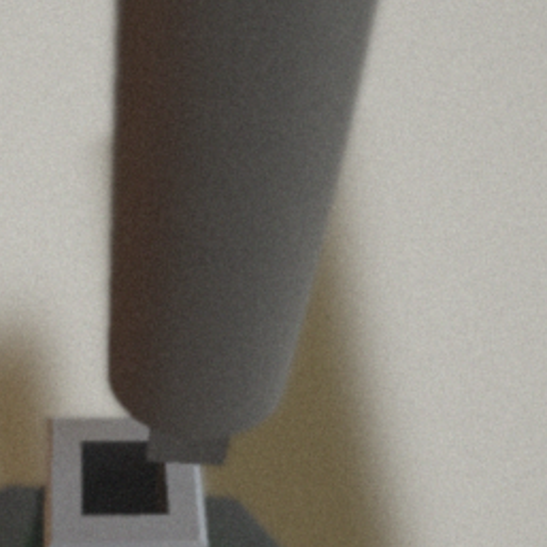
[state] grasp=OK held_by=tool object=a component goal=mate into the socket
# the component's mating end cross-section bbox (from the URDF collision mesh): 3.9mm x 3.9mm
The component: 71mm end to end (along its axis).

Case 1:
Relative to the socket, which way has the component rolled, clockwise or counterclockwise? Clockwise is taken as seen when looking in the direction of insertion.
clockwise
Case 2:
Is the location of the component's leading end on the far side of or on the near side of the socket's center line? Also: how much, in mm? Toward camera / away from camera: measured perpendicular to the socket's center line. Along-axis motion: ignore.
far side, 1 mm
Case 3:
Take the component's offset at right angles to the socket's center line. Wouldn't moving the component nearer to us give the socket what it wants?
Yes
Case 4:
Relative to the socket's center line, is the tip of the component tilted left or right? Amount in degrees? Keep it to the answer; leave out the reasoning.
right, 1 degree
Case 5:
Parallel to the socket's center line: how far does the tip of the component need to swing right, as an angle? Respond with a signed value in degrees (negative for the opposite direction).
-1
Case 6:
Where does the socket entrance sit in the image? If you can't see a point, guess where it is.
[123, 477]
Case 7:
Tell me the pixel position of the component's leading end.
[186, 432]
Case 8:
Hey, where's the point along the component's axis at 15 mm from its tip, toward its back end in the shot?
[217, 226]
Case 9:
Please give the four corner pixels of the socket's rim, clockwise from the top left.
[82, 442], [162, 441], [167, 513], [83, 514]
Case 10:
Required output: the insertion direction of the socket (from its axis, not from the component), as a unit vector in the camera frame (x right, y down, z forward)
[-0.02, 0.65, 0.76]
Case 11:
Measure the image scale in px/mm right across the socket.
18.4
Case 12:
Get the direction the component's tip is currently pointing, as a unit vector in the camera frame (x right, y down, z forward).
[0.00, 0.65, 0.76]
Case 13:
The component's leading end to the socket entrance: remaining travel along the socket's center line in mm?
4 mm
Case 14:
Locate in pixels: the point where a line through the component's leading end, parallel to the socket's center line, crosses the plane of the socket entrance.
[180, 466]
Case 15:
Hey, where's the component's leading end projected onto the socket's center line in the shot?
[126, 444]
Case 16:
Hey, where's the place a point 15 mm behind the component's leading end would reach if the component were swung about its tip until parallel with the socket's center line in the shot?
[225, 224]
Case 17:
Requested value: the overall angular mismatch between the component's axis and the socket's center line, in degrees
1 degree
